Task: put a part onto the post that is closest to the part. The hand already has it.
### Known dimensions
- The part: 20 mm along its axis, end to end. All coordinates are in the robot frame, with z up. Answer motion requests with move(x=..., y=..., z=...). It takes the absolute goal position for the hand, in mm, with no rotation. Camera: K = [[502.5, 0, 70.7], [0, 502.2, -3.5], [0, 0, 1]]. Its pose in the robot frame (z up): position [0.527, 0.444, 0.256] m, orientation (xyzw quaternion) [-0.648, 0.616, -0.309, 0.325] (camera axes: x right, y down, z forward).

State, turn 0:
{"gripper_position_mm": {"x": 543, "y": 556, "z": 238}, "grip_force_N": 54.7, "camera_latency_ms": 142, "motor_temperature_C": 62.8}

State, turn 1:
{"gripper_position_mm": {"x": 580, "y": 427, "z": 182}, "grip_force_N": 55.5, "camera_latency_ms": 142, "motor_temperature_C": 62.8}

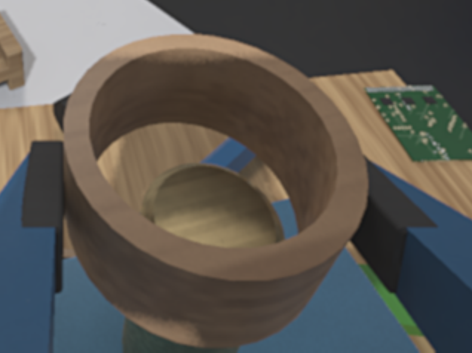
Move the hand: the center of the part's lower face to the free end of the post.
move(x=578, y=423, z=182)
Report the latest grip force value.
55.5 N
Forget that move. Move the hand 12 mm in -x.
move(x=568, y=427, z=182)
